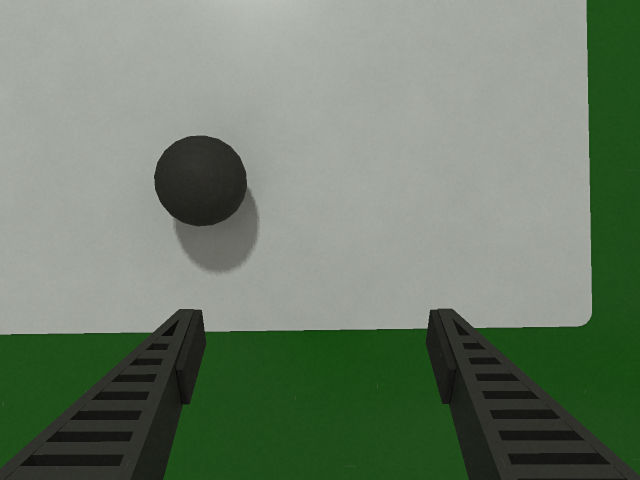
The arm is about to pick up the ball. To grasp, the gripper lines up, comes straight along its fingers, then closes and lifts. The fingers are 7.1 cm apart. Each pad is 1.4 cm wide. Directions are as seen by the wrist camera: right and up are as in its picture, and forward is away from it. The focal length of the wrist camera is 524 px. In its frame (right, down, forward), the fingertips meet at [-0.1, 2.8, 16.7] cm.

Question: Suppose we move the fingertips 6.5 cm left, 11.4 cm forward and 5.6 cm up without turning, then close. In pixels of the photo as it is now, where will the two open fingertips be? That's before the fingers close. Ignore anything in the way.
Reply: [129, 187] and [262, 187]

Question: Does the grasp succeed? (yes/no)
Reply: yes
